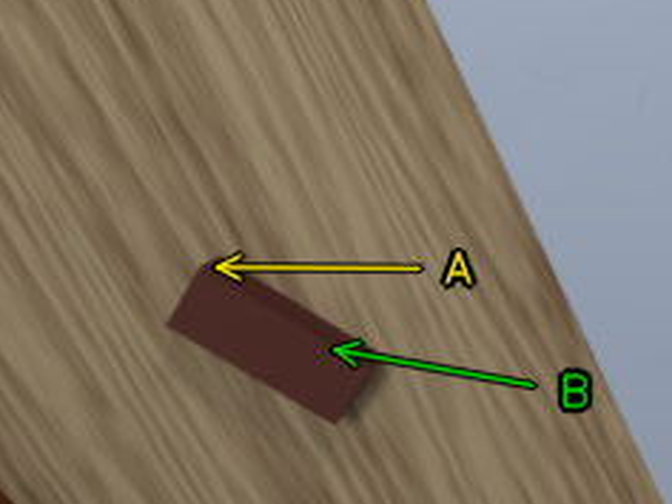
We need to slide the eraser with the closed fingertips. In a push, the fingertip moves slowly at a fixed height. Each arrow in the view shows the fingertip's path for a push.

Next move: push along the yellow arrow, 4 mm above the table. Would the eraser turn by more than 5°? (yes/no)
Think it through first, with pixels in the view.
The push goes from (419, 268) to (217, 267).
In the view, it goes mostly left.
The center of mass is at (277, 341).
The push's line passes above the center of mass.
Pushing left, above the center of mass, turns it counterclockwise.
Answer: yes
